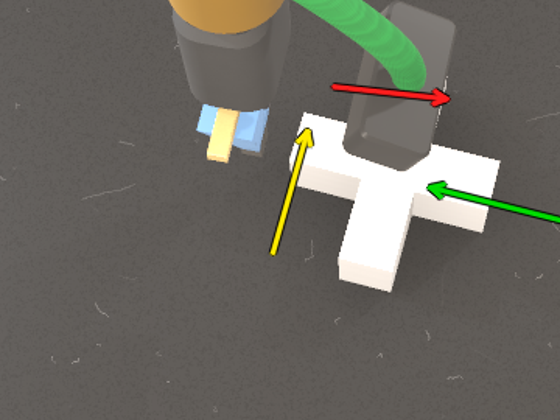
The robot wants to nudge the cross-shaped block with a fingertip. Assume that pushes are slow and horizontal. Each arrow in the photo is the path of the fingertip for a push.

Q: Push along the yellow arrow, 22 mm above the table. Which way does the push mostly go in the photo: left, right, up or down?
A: up

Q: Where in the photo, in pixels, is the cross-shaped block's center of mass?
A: (393, 173)

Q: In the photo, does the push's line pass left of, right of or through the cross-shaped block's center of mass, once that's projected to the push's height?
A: Left of it

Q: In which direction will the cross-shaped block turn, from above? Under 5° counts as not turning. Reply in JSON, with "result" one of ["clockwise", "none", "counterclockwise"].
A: {"result": "clockwise"}
